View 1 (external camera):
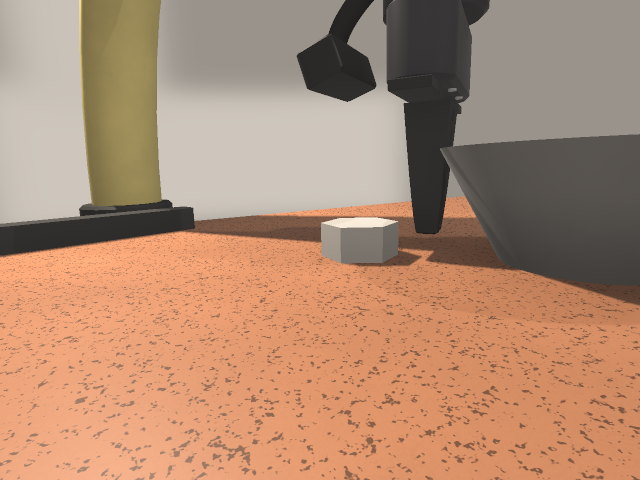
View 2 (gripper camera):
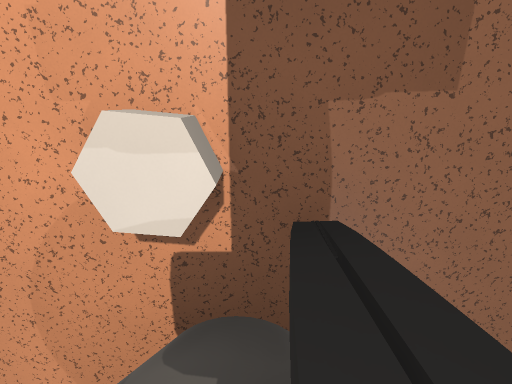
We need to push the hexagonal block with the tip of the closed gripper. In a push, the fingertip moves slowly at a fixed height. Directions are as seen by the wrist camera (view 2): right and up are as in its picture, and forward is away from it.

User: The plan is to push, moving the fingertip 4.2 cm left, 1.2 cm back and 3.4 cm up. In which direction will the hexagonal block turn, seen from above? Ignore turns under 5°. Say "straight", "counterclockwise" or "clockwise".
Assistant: counterclockwise

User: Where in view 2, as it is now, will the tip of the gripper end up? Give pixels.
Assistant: (205, 148)

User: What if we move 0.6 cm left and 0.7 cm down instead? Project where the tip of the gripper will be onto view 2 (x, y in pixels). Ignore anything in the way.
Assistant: (298, 252)

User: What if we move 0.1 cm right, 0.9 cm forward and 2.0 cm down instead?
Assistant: (311, 275)
